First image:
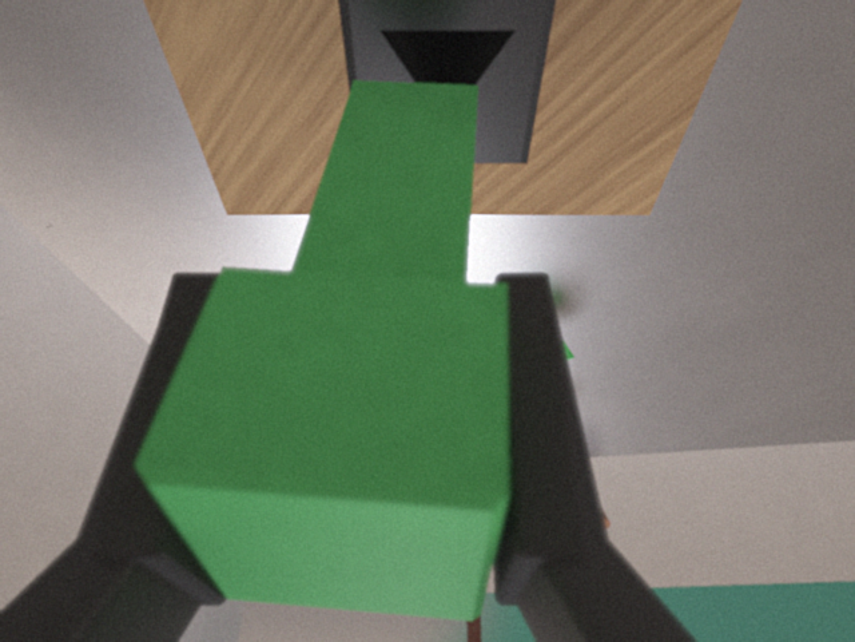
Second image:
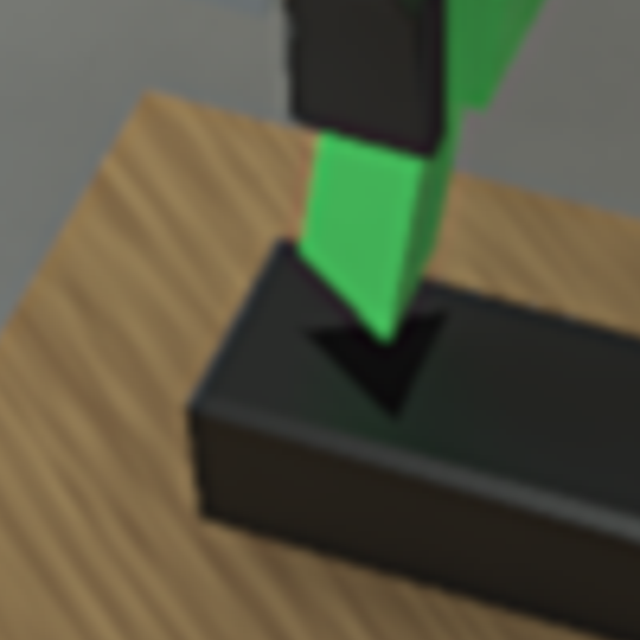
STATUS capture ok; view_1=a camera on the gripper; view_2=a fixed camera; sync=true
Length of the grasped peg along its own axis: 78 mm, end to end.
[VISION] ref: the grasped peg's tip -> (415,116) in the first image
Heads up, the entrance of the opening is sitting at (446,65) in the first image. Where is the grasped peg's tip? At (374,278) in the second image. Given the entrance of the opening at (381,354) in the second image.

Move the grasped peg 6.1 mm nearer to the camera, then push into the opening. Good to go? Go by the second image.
Not yet. Tilt the grasped peg's rear end 10° to the left, pivoting on its tip. Then make that move, and push it straight in.
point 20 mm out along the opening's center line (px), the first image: (448,140)
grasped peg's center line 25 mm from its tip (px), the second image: (396,162)
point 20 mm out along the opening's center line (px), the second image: (376,266)
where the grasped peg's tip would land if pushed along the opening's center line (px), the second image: (377,322)
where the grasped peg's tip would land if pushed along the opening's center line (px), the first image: (416,79)
